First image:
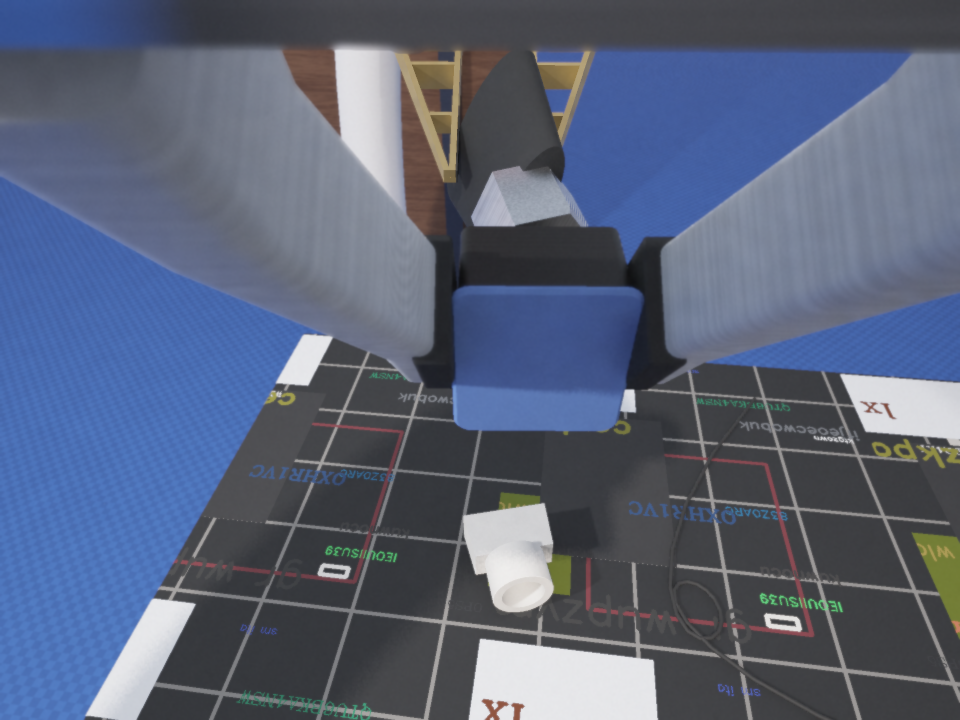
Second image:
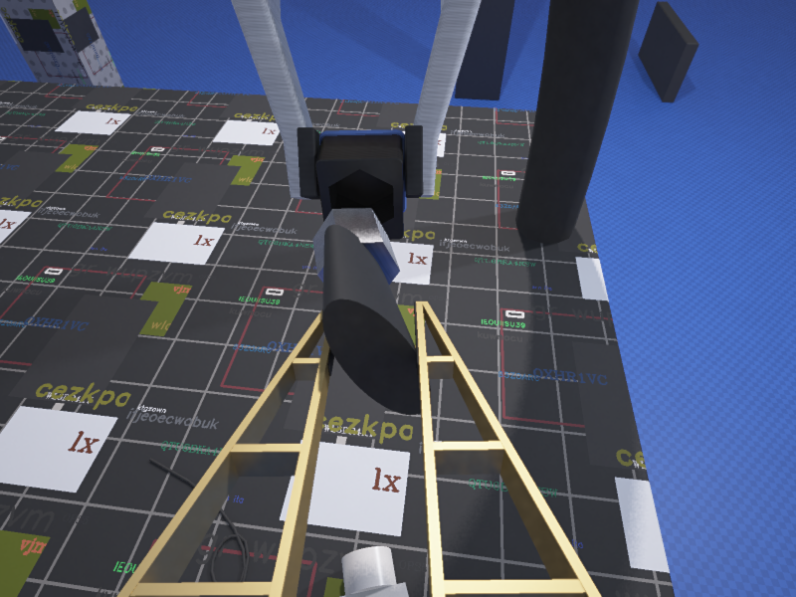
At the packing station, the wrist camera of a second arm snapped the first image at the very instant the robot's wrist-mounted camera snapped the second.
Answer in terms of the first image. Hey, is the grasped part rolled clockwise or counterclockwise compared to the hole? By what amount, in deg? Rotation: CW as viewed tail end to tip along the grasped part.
23° counterclockwise
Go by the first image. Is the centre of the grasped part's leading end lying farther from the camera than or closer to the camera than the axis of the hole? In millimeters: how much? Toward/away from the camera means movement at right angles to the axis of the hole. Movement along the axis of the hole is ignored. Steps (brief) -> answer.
The first image: tip at (544, 257), hole at (535, 295)
The second image: tip at (350, 236), hole at (362, 202)
Let g be the gap along the axis, d the offset away from the first image's camera, and s the offset to the right in the first image
s ≈ 3.2 mm
In the first image it looks 9.5 mm out along the axis: 0.63 g - 0.78 d + 0.01 s = 9.5
In the second image it looks 13.4 mm out along the axis: 0.52 g + 0.85 d + 0.01 s = 13.4
Solving: g = 19.6 mm, d = 3.7 mm
=> 3.7 mm farther
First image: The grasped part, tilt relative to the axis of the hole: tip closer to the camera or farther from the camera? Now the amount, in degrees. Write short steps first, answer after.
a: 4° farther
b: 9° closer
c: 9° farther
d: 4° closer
Tip at (544, 257)
50 mm back along its center line: (501, 160)
If it were straight, that would be at (534, 163)
The difference has a component of 9.2 px closer to the camera
At about 2.93 px/mm, that's 9.2 / 2.93 = 3.1 mm
Its tail end leans asin(3.1 / 50) = 4° that way, so its tip points farther from the camera
=> a
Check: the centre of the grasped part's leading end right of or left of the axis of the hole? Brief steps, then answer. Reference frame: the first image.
Tip at (544, 257), hole at (535, 295)
Gap along the axis ≈ 19.5 mm
Pushed straight in, it lands at (549, 305)
Its miss has a component of 13.5 px right
Scale that way ≈ 4.21 px/mm
Offset = 13.5 / 4.21 = 3.2 mm
=> Right
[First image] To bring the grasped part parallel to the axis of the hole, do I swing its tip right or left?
Left
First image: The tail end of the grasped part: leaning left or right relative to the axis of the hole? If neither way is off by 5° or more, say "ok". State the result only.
Left
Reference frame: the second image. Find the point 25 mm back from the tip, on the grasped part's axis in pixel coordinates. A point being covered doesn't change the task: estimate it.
(359, 274)
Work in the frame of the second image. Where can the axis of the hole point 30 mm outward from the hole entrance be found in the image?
(357, 245)
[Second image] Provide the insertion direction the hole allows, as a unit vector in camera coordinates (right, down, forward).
[0.00, -0.68, 0.74]
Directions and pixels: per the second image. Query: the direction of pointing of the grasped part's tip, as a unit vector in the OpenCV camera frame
[-0.21, -0.64, 0.74]
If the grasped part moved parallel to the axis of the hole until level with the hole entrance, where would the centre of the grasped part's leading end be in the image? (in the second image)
(353, 209)
